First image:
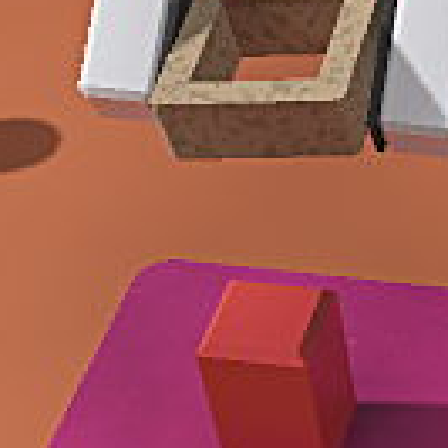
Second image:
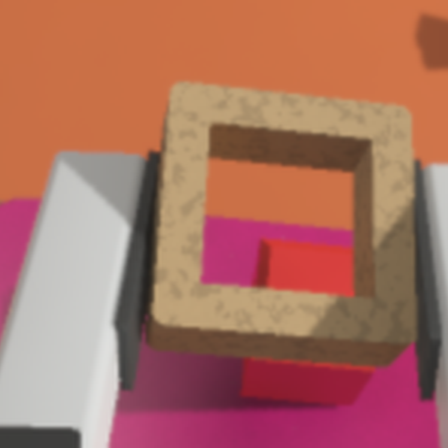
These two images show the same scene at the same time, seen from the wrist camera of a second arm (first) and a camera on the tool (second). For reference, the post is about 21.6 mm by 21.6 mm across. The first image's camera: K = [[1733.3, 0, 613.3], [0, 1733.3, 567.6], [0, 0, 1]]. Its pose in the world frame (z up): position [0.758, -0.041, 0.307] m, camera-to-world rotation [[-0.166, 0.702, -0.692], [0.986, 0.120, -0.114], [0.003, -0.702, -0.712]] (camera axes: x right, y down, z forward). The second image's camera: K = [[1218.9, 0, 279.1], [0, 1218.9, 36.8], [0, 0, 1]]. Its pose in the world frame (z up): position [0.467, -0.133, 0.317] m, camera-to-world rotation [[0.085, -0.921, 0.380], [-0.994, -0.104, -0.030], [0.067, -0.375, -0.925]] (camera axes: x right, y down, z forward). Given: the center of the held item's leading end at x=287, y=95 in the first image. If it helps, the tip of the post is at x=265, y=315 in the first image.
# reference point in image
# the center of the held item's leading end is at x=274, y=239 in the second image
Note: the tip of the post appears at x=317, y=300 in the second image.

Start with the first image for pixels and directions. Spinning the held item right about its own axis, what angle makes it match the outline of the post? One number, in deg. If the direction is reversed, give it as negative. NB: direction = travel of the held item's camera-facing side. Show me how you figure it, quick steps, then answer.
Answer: Across its leading end, its midline runs from x=196, y=98 to x=380, y=92
Matched to the post, that would run from x=197, y=95 to x=379, y=95
So it's rolled about 3° right
So: -3

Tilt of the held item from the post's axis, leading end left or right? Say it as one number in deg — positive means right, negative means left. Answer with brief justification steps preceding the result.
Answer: Leading end at x=287, y=95
10 mm back along its center line: x=270, y=46
If it were straight, that would be at x=277, y=45
The difference has a component of 7.0 px left
At about 6.05 px/mm, that's 7.0 / 6.05 = 1.2 mm
Its rear end leans asin(1.2 / 10) = 7° that way, so its leading end points right
So: 7

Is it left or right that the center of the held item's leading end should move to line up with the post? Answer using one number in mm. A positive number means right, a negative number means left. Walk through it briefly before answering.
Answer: Leading end at x=287, y=95, post at x=265, y=315
Gap along the axis ≈ 47.0 mm
Pushed straight on, it lands at x=326, y=301
Its miss has a component of 62.2 px right
Scale that way ≈ 5.28 px/mm
Offset = 62.2 / 5.28 = 11.8 mm
So: -11.8

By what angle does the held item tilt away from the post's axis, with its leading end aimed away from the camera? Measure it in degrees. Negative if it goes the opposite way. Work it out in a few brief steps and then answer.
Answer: Leading end at x=287, y=95
10 mm back along its center line: x=270, y=46
If it were straight, that would be at x=277, y=45
The difference has a component of 0.2 px towards the camera
At about 3.47 px/mm, that's 0.2 / 3.47 = 0.1 mm
Its rear end leans asin(0.1 / 10) = 1° that way, so its leading end points away from the camera
So: 1

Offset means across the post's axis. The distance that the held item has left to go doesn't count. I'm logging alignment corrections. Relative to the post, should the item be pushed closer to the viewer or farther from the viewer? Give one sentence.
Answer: It should be pushed closer to the viewer.
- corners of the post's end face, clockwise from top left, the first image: x=235, y=280, x=322, y=289, x=297, y=351, x=207, y=341
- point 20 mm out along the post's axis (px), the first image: x=246, y=233
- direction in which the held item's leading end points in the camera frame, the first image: [0.12, 0.60, 0.79]
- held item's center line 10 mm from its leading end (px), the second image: x=288, y=212
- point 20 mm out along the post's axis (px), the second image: x=330, y=265
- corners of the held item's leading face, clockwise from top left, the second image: x=162, y=118, x=389, y=141, x=394, y=369, x=143, y=350
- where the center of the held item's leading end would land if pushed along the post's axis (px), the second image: x=254, y=325

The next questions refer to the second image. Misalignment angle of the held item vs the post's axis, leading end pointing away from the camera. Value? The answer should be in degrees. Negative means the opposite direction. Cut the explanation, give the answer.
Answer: -4

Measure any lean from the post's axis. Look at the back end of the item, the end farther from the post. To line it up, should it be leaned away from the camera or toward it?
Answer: Toward it
